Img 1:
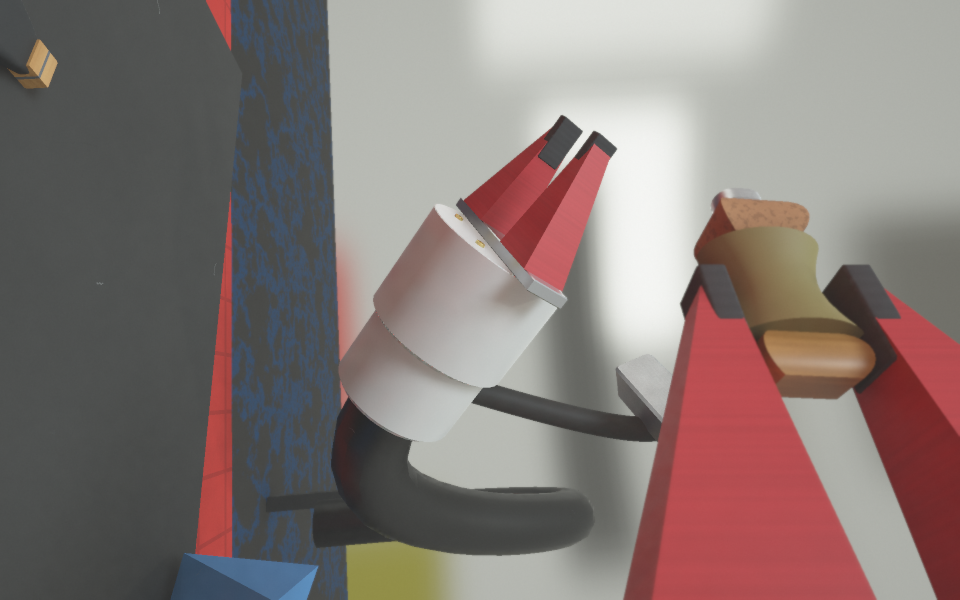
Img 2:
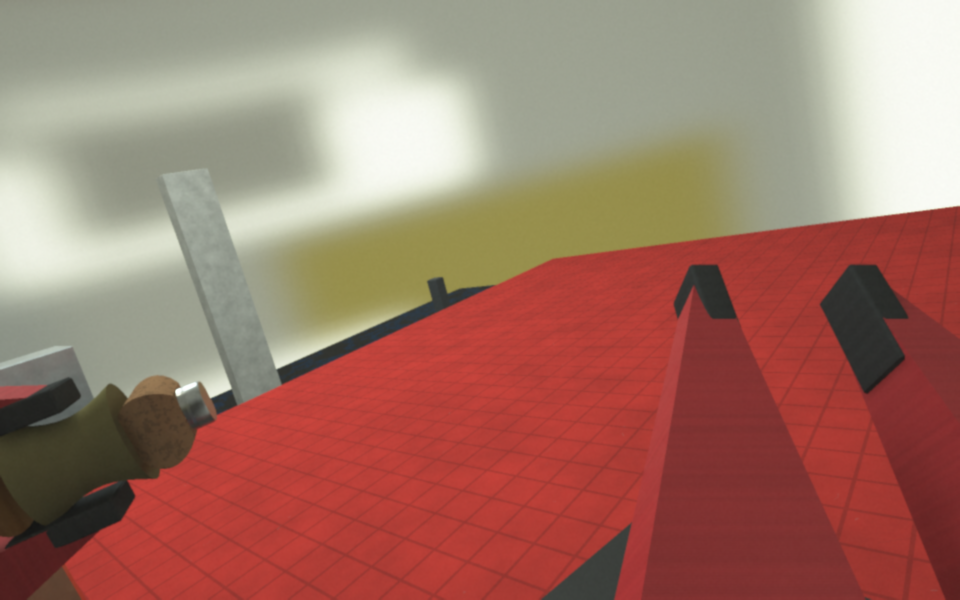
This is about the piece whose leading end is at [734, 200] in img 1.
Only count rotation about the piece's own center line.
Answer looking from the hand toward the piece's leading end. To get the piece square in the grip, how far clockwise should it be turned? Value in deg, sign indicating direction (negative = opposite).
-5
